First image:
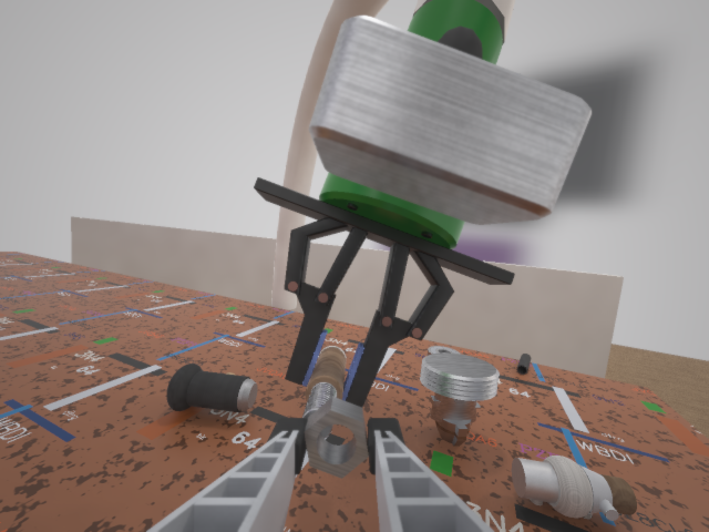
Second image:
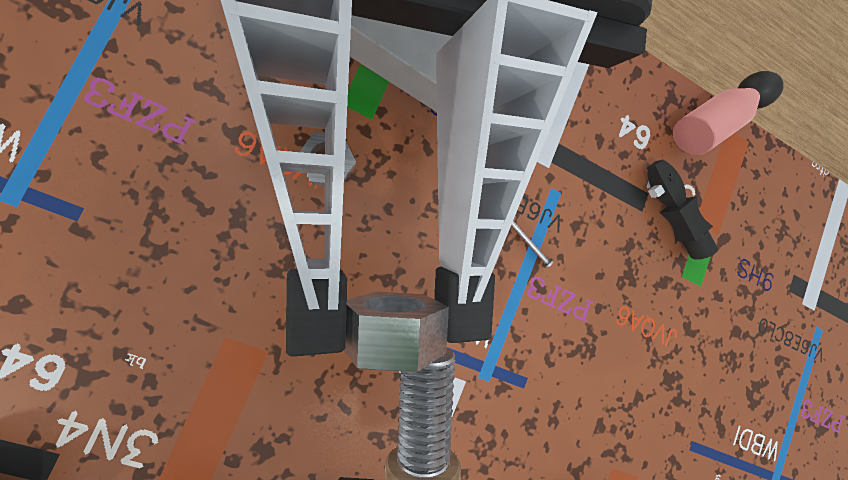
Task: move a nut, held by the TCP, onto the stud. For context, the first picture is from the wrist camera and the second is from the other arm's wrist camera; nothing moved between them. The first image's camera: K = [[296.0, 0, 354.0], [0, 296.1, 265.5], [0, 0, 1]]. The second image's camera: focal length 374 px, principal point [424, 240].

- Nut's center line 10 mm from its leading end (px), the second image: [395, 304]
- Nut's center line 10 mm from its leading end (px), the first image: [336, 444]
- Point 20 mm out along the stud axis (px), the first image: [308, 461]
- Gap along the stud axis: 0.9 mm
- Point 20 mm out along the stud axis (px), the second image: [432, 260]
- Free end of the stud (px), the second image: [428, 352]
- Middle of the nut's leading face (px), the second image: [393, 351]
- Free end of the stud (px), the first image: [316, 424]
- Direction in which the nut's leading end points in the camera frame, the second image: [-0.05, 0.99, 0.09]
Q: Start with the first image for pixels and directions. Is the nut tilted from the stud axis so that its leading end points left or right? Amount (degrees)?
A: 0°
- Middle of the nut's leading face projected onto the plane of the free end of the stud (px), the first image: [338, 425]
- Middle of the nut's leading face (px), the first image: [338, 427]
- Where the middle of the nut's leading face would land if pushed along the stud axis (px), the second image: [392, 355]
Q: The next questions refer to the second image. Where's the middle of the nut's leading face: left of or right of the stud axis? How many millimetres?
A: 7.5 mm left
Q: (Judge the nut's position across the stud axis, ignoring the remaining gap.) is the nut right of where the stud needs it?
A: no
